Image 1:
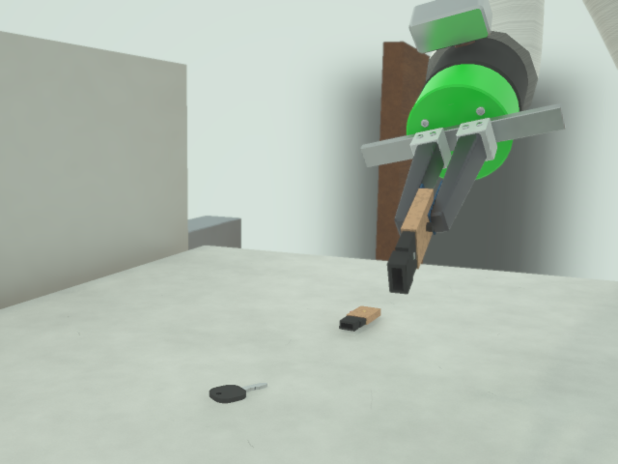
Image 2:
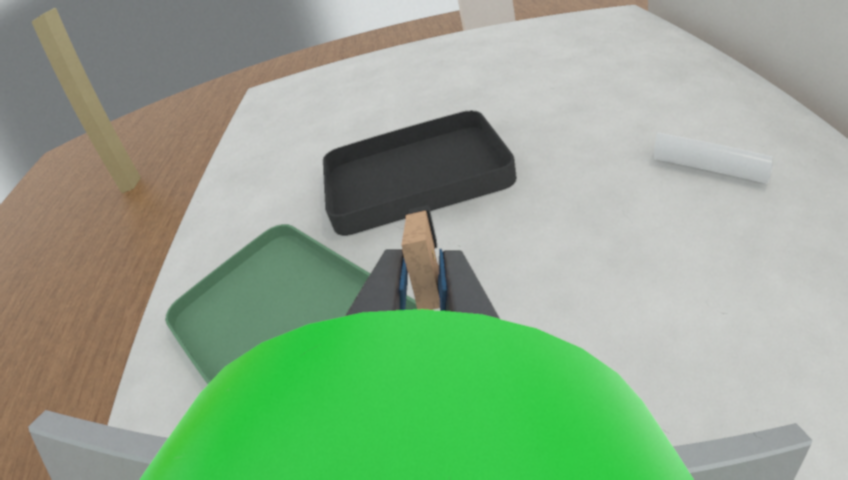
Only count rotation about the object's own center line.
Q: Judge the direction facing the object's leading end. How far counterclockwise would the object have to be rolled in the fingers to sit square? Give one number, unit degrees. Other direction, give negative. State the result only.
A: +14
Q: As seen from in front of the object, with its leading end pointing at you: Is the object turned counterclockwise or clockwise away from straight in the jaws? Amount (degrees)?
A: 14° clockwise
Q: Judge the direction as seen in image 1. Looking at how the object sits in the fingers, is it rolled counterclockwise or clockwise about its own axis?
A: clockwise
